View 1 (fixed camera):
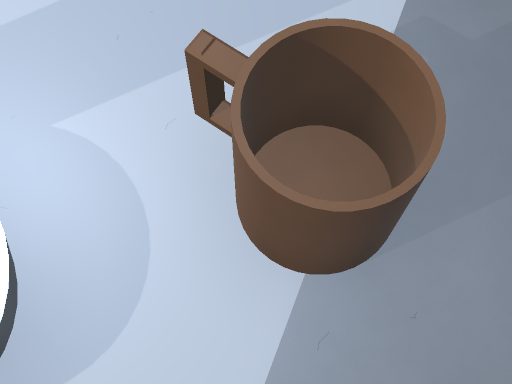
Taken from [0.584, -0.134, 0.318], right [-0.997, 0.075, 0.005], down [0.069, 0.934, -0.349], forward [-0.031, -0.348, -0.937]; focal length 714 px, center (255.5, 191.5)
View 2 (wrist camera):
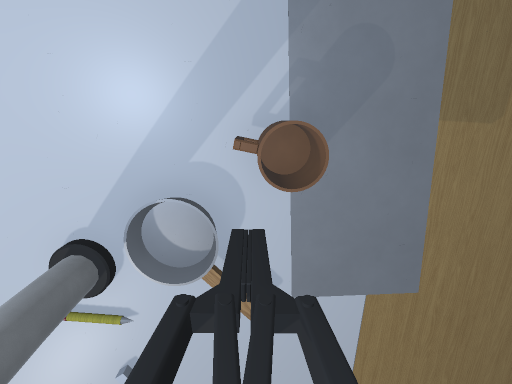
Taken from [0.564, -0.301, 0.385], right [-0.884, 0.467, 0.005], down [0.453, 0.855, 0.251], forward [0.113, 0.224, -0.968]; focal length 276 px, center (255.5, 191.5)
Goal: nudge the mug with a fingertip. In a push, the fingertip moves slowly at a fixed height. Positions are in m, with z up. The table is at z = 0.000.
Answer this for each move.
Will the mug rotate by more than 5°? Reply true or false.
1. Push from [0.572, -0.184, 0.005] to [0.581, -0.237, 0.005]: true
